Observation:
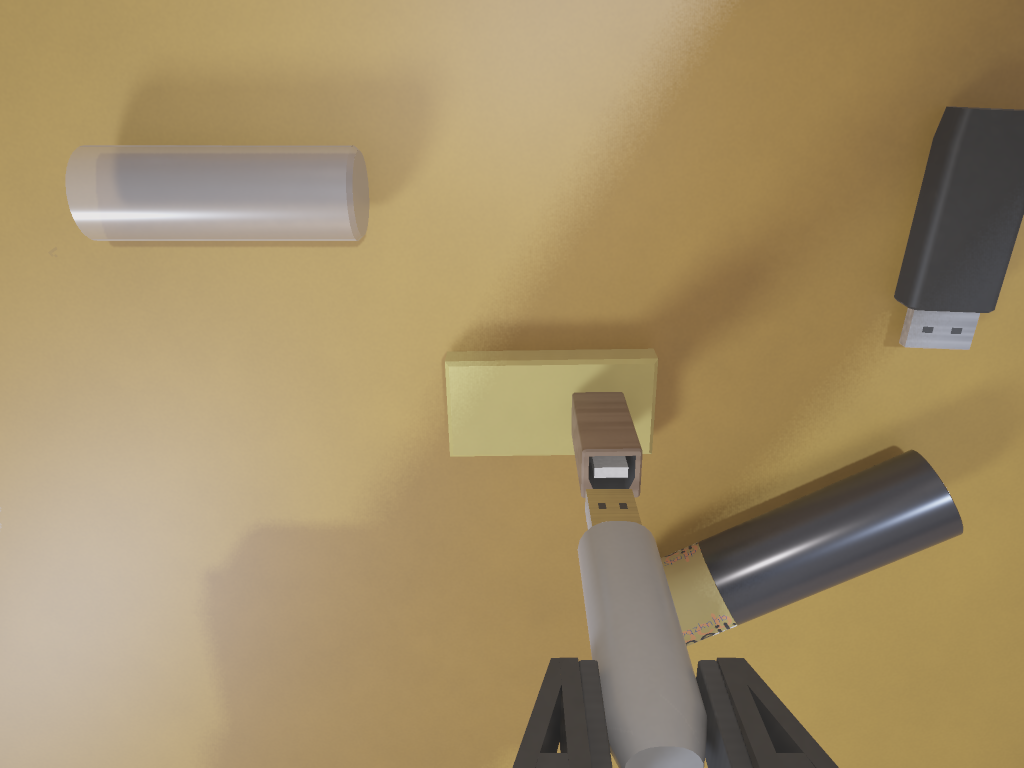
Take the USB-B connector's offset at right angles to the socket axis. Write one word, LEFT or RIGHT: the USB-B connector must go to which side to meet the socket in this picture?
RIGHT

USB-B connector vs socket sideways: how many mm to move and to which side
2 mm, right

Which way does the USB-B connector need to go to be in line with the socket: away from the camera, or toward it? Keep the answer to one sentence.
It needs to go away from the camera.

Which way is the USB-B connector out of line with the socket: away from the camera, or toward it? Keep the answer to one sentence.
It is out of line toward the camera.
